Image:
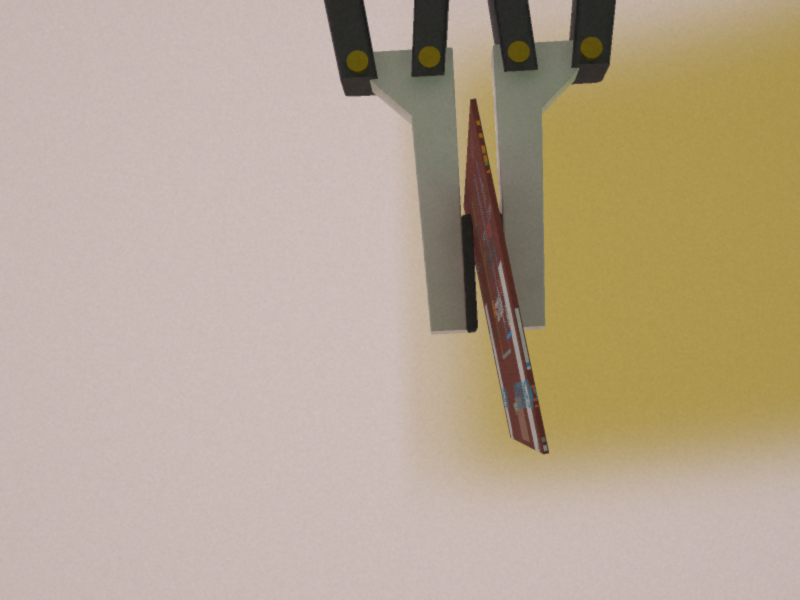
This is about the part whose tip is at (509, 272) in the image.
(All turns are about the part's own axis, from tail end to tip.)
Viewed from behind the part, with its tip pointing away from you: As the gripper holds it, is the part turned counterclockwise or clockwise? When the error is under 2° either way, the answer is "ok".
clockwise
